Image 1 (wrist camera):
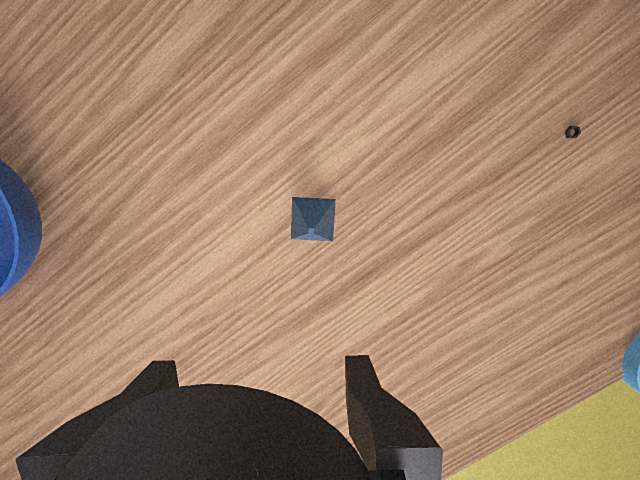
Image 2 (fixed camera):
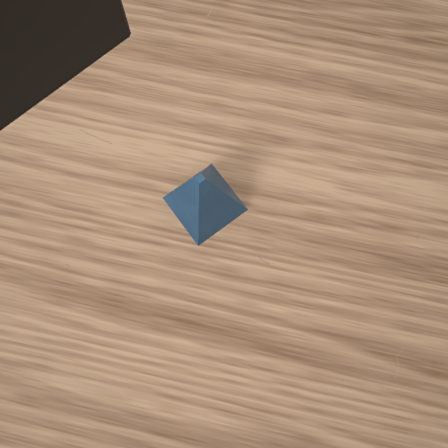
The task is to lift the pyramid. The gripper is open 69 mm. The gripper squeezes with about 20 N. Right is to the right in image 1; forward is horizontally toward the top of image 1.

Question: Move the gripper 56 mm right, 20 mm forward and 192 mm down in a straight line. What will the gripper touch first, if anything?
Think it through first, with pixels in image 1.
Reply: Path of the gripper's tip: (261, 379) to (355, 229)
Height above the table: 186 mm to -6 mm
After 159 mm, a finger hits the pyramid at (303, 234).
Answer: The pyramid
